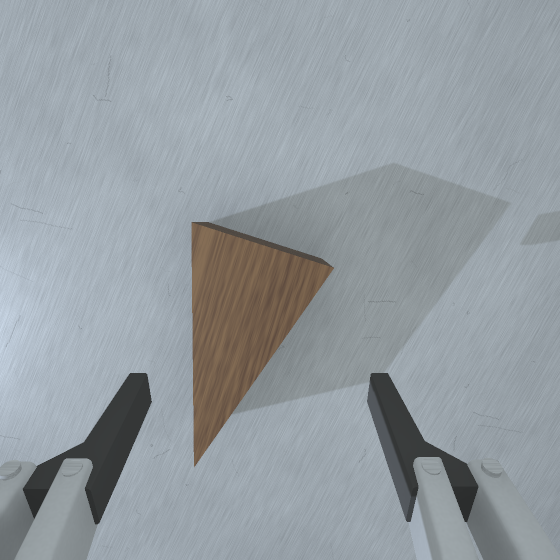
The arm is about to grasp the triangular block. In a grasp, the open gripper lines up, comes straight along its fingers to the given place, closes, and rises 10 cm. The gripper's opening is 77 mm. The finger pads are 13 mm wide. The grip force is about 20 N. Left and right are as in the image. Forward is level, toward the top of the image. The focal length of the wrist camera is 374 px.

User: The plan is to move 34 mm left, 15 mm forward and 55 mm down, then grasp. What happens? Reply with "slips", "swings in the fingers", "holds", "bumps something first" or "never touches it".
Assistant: bumps something first

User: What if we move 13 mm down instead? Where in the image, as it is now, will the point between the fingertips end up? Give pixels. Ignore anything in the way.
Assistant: (261, 373)

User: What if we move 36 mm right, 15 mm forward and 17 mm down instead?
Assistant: (353, 332)

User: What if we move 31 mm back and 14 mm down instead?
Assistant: (261, 447)

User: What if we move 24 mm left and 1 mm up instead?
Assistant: (191, 390)

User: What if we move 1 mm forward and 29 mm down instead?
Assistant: (262, 356)

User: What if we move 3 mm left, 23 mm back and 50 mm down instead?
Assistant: (258, 387)

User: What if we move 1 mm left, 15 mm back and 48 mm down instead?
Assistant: (261, 374)

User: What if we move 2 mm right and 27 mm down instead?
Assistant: (267, 360)
